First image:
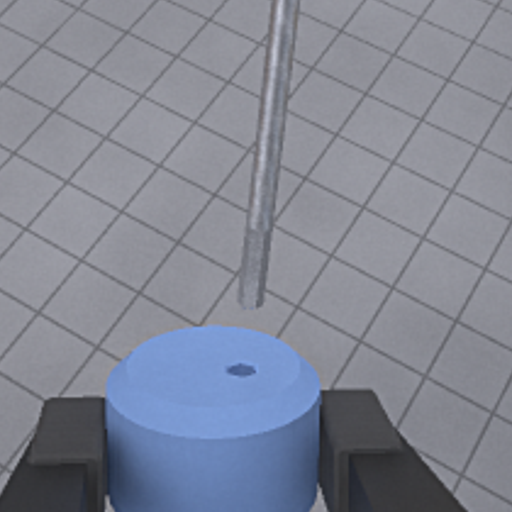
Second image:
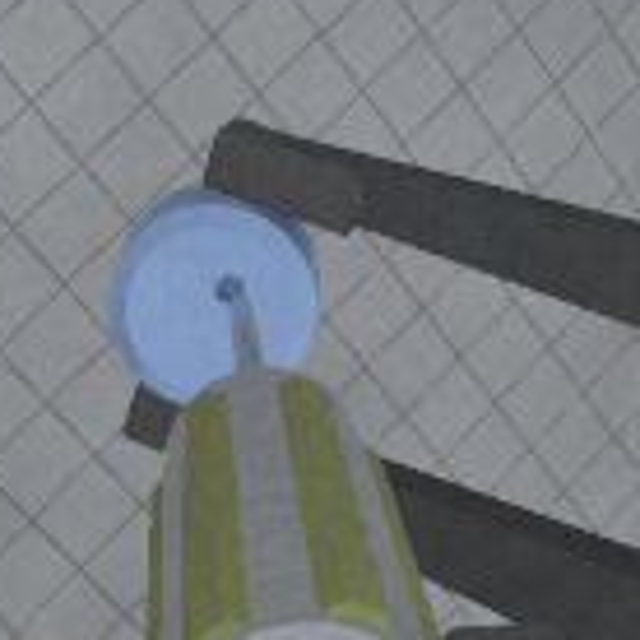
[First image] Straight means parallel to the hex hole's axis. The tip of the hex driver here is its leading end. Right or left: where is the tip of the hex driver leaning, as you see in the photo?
left

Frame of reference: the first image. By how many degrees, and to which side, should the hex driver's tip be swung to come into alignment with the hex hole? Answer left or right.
6 degrees, right

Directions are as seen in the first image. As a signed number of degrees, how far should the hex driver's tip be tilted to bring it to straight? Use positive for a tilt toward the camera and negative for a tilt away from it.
+3°

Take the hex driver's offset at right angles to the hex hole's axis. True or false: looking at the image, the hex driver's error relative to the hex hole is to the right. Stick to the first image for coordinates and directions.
True

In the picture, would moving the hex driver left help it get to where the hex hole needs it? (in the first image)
Yes

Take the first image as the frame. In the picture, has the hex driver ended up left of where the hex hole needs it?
No

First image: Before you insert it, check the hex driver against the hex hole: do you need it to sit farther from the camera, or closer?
Farther
